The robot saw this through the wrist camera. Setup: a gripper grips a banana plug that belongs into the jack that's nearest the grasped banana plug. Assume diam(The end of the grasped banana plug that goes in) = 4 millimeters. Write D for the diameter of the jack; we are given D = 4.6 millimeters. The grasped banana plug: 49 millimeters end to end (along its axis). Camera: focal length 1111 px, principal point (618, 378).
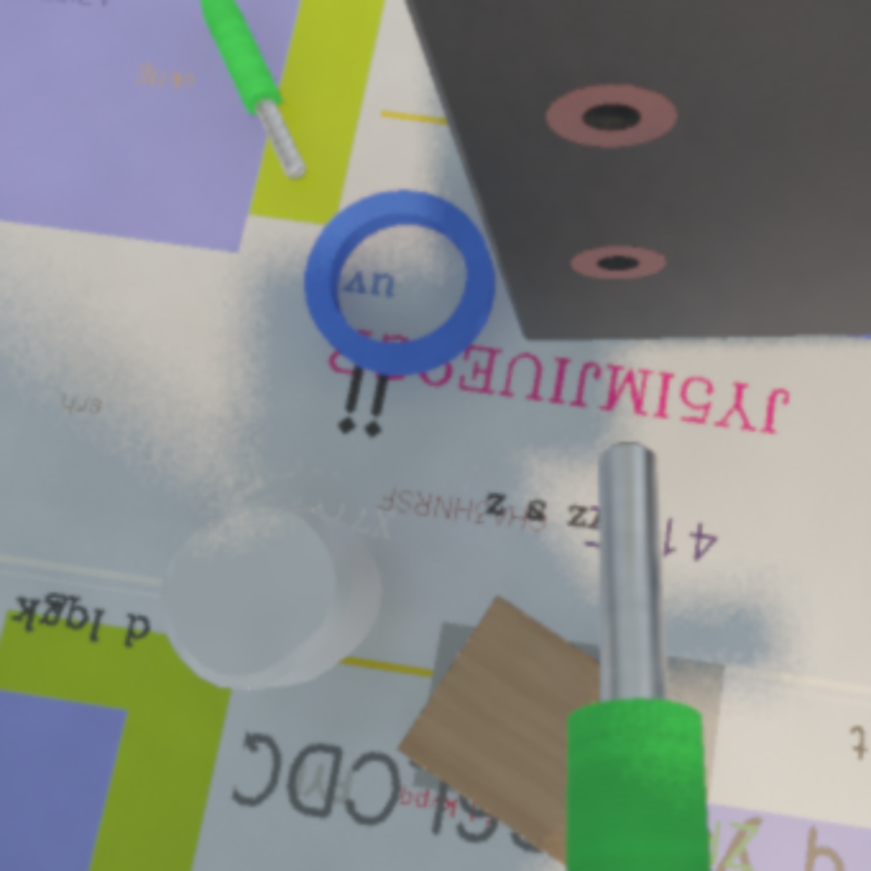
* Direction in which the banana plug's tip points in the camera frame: [-0.02, -0.82, 0.57]
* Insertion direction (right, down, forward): [-0.02, -0.97, 0.24]
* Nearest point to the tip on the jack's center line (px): (616, 463)
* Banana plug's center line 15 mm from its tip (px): (633, 669)
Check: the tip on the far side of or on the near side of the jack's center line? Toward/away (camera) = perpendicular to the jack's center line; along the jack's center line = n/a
Near side
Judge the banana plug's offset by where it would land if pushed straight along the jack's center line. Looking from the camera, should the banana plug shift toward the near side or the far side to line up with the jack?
Far side
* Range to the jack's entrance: 8.8 cm
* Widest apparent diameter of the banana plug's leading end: 41 px
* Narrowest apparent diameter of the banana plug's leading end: 21 px
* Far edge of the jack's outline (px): (611, 130)
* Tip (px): (627, 452)
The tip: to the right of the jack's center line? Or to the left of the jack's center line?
Right
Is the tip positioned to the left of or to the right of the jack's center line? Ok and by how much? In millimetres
Right, 0.8 mm
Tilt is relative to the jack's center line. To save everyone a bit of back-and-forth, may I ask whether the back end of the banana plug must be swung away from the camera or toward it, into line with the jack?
Away
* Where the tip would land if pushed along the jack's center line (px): (621, 88)
